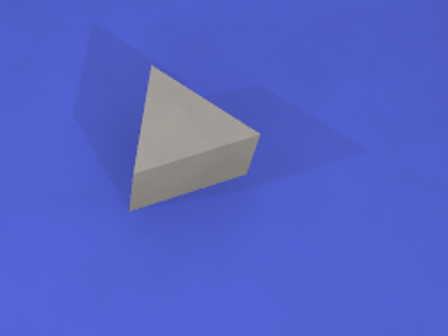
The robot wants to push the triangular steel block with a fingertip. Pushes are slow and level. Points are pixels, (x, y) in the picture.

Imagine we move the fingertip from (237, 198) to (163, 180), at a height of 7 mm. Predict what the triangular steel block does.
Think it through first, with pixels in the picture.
In the picture, it goes mostly left.
The center of mass is at (177, 143). Projected to the push's height, it's at (175, 153).
The push's line passes below the center of mass.
Pushing left, below the center of mass, turns it clockwise.
Answer: It slides, and turns clockwise by about 20° (seen from above).
